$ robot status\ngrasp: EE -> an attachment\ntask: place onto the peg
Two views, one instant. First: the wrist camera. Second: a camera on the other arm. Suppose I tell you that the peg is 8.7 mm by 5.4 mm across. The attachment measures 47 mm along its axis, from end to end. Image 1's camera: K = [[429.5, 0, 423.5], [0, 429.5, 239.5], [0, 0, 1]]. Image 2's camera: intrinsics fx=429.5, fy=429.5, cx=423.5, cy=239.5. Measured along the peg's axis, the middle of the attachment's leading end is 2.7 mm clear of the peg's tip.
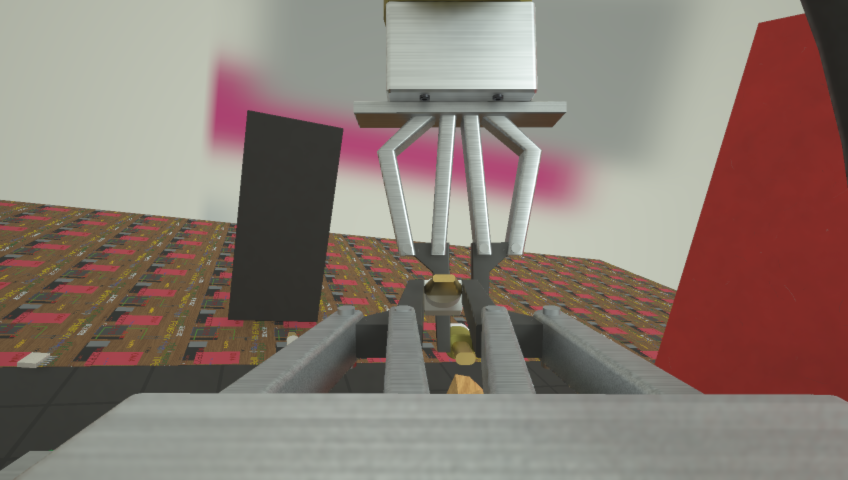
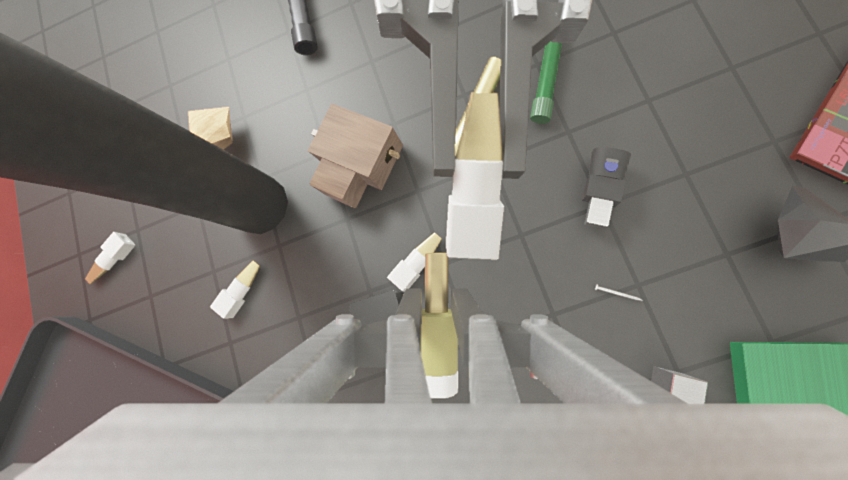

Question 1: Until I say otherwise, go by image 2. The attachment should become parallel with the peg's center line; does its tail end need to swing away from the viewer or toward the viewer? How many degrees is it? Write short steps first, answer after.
If it were straight, the attachment would be seen about 86° from end-on
It's seen about 70° from end-on
Its tail end leans 86 - 70 = 16° toward the viewer, so its leading end points away from the viewer
So: away, 16°

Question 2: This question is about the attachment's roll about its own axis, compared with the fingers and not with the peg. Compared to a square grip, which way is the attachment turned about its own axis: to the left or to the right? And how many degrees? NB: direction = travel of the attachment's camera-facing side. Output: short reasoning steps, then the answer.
Across its leading end, its midline runs from [446, 250] to [495, 252]
Square in the fingers, that would run from [446, 250] to [495, 252]
So it's rolled about 0°
So: 0°

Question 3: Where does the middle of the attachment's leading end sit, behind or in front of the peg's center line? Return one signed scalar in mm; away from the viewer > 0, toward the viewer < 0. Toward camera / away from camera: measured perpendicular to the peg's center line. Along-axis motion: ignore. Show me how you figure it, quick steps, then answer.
Image 2: leading end at [471, 251], peg at [436, 253]
Image 1: leading end at [442, 301], peg at [465, 358]
Let g be the gap along the axis, d the offset away from image 2's camera, and s the offset to the right in image 2
s ≈ 11.8 mm
In image 2 it looks 0.6 mm out along the axis: 1.0 g + 0.08 d = 0.6
In image 1 it looks -25.4 mm out along the axis: 0.27 g + 0.86 d - 0.43 s = -25.4
Solving: g = 2.6 mm, d = -24.4 mm
So: -24.4

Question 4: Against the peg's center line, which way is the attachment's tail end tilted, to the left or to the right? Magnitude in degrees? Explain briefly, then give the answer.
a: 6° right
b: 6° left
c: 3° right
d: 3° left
Leading end at [471, 251]
30 mm back along its center line: [479, 155]
If it were straight, that would be at [471, 155]
The difference has a component of 6.0 px to the right
At about 3.35 px/mm, that's 6.0 / 3.35 = 1.8 mm
Its tail end leans asin(1.8 / 30) = 3° that way, so its leading end points to the left
So: c
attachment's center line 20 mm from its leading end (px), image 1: [442, 293]
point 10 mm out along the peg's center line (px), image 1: [468, 364]
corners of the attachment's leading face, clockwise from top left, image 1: [424, 287], [459, 287], [460, 315], [424, 315]
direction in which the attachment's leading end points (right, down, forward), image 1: [0.03, 0.30, 0.95]
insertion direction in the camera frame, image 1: [-0.01, 0.02, 1.00]
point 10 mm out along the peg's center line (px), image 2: [436, 226]
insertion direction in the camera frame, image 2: [0.00, 1.00, 0.05]
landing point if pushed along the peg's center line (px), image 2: [471, 260]
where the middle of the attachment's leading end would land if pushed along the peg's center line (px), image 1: [442, 300]
